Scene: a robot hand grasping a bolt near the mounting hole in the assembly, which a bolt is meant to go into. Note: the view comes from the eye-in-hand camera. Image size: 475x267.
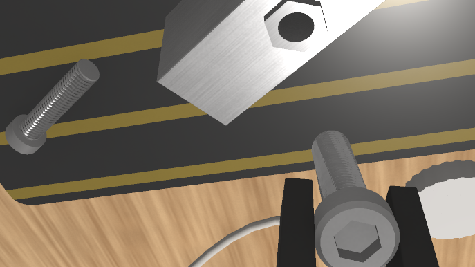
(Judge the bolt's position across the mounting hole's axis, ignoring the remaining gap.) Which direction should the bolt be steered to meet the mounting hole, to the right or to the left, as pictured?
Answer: It should be steered to the left.
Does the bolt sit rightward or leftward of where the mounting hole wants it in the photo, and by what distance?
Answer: Rightward, 7.8 mm
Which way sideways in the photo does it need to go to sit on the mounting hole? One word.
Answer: left
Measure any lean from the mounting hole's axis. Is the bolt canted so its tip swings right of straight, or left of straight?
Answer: Left
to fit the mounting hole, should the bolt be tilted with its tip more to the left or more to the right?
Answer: right
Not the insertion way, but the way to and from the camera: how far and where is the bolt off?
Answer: 9.2 mm too far from the camera
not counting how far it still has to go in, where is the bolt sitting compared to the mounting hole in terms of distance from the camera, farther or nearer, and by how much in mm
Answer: farther, 9.2 mm
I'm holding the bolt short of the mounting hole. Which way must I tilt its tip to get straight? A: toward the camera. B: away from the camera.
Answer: A
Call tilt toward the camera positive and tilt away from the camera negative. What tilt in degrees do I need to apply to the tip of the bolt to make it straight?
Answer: +28°
